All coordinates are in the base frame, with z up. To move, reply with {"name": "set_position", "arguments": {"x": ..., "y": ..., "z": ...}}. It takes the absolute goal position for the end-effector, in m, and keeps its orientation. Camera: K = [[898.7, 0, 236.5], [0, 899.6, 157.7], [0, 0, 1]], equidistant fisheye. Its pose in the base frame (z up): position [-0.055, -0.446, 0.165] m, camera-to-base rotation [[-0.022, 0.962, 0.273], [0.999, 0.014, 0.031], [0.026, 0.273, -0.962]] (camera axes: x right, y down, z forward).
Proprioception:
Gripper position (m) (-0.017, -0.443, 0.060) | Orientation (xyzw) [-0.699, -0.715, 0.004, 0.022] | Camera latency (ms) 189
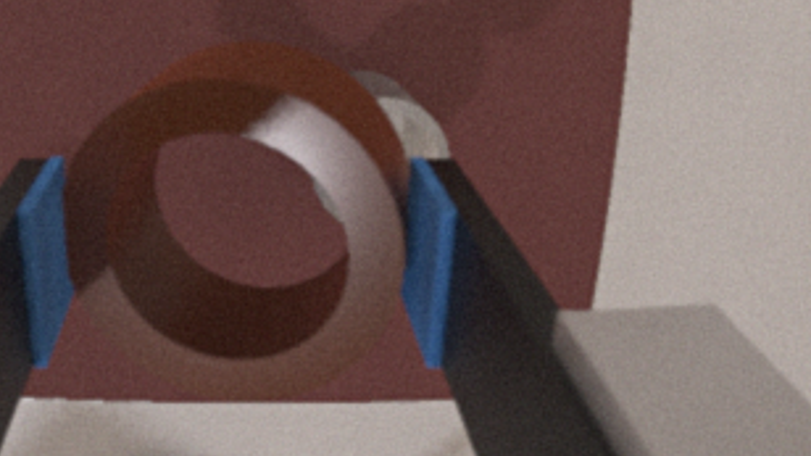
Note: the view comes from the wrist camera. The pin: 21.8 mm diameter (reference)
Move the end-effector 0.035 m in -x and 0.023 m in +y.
{"name": "set_position", "arguments": {"x": -0.052, "y": -0.420, "z": 0.060}}
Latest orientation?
[-0.699, -0.715, 0.004, 0.022]
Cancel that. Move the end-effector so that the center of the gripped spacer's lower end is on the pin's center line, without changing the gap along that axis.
{"name": "set_position", "arguments": {"x": -0.016, "y": -0.423, "z": 0.060}}
